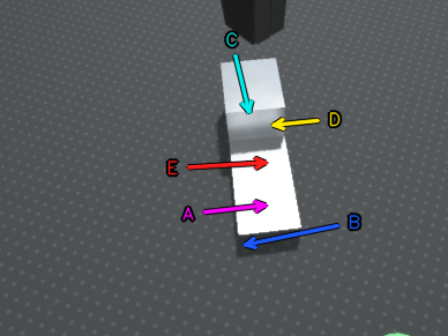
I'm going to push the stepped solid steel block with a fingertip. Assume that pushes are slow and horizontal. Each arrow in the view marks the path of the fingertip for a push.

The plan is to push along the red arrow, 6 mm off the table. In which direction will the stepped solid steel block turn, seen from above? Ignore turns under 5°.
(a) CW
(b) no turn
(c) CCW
c
